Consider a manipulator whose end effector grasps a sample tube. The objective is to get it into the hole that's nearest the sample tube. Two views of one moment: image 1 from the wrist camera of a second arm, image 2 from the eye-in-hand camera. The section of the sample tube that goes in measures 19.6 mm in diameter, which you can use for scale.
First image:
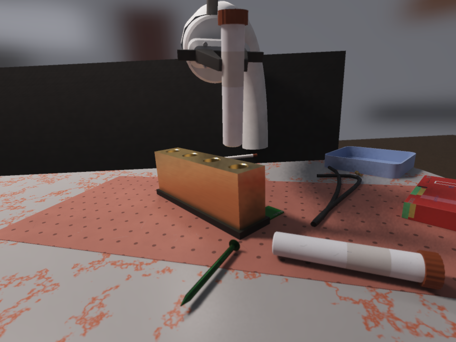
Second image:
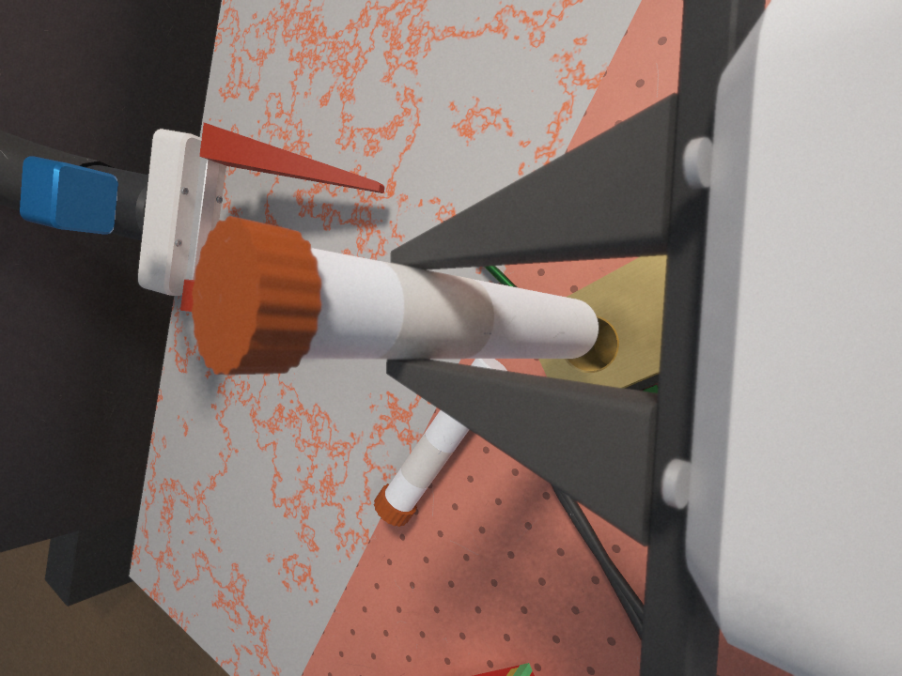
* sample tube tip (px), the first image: [232, 143]
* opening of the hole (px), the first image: [238, 166]
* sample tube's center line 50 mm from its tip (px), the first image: [232, 92]
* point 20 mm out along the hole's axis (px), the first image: [237, 147]
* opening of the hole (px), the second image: [588, 343]
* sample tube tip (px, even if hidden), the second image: [571, 328]
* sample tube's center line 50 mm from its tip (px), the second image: [476, 319]
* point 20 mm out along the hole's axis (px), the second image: [573, 343]
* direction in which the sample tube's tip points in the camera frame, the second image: [0.67, 0.03, 0.74]
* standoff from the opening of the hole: 23.7 mm
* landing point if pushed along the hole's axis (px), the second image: [589, 331]
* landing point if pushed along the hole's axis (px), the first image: [233, 166]

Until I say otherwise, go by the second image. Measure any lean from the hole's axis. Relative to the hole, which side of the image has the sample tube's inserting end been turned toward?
Right

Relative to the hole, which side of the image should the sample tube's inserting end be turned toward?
Left

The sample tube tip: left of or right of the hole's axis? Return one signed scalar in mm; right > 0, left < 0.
+0.4

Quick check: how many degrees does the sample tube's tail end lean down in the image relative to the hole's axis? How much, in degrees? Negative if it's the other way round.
-0.8

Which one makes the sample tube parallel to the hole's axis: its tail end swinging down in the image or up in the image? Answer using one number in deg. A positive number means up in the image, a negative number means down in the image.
-0.8

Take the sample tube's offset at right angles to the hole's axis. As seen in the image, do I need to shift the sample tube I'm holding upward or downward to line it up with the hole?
downward

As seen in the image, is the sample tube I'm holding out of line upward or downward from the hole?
upward

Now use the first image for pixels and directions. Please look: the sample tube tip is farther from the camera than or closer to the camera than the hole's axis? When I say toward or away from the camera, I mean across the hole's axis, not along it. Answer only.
closer

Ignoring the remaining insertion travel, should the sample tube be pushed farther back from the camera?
Yes.

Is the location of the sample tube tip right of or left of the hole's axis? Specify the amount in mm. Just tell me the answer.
left, 4.6 mm
